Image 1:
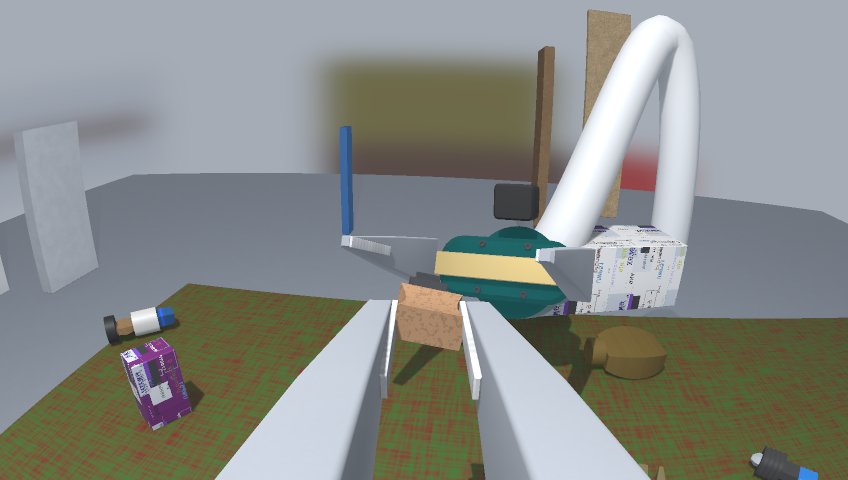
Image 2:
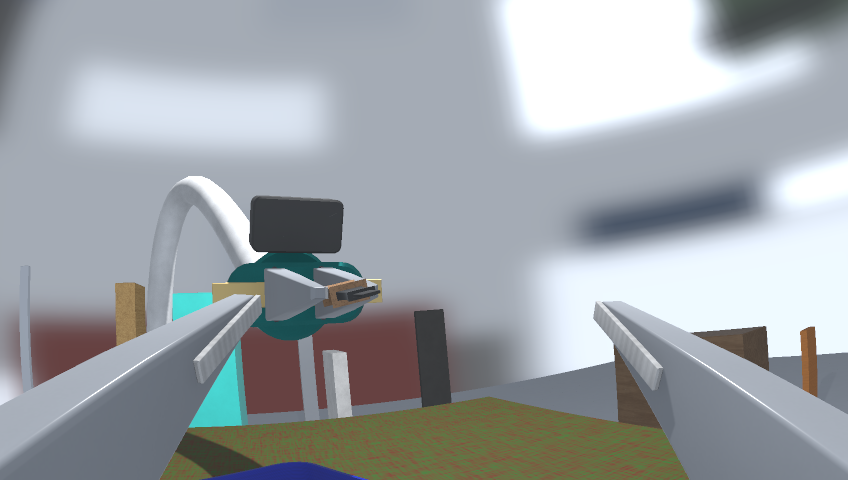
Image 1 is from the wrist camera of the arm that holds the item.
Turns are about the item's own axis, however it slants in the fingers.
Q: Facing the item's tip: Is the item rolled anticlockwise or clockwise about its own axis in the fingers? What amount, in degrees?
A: Anticlockwise, 11°
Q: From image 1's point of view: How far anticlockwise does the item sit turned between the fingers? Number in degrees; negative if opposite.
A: -11
